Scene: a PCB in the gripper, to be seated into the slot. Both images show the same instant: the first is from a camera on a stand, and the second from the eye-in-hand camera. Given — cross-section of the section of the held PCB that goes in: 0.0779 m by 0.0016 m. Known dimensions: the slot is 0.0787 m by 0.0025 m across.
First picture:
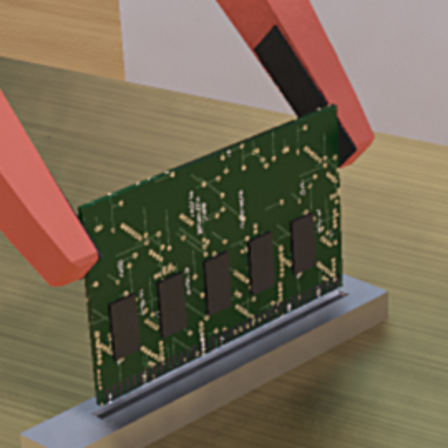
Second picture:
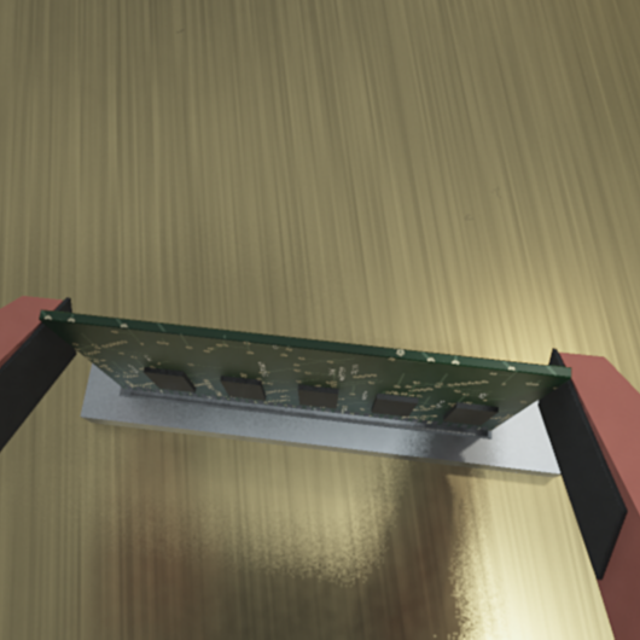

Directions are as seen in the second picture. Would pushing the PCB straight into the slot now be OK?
Yes. It's lined up and straight, so guide it straight in.
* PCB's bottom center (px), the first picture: (226, 342)
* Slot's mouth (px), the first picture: (227, 351)
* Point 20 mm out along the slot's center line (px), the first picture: (222, 274)
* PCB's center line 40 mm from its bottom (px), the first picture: (216, 184)
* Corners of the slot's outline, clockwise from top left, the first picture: (98, 412), (336, 293), (343, 295), (105, 416)
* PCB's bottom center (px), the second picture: (305, 405)
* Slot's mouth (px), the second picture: (303, 408)
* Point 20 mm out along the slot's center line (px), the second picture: (301, 388)
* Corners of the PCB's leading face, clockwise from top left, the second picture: (132, 382), (483, 422), (482, 430), (131, 389)
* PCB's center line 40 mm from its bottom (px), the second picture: (300, 356)
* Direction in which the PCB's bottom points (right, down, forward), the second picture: [0.02, 0.32, 0.95]
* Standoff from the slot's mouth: 0.25 cm
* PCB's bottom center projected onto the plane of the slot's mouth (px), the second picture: (305, 408)
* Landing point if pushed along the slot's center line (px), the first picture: (227, 351)
